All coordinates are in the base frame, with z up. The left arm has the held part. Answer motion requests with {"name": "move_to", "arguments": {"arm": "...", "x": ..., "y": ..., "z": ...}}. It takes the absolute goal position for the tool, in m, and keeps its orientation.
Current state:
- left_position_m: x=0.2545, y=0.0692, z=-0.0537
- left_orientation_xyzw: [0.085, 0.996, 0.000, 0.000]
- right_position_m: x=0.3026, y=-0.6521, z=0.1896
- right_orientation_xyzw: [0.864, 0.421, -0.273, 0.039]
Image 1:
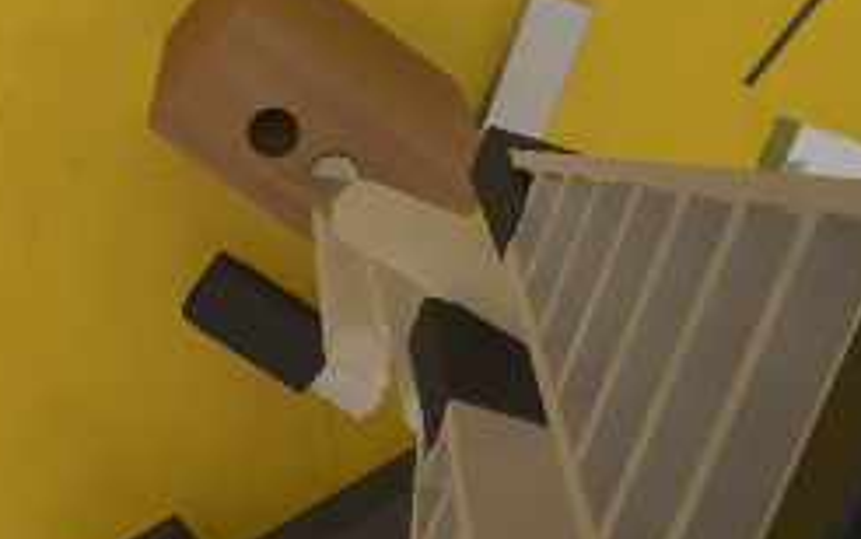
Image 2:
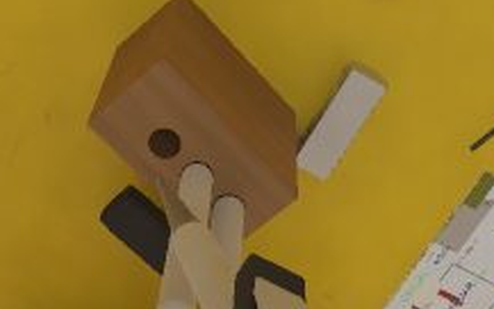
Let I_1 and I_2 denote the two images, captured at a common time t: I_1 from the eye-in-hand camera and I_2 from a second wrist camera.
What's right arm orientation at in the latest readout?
[0.864, 0.421, -0.273, 0.039]

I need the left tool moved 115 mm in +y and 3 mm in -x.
{"name": "move_to", "arguments": {"arm": "left", "x": 0.2515, "y": 0.1842, "z": -0.0537}}
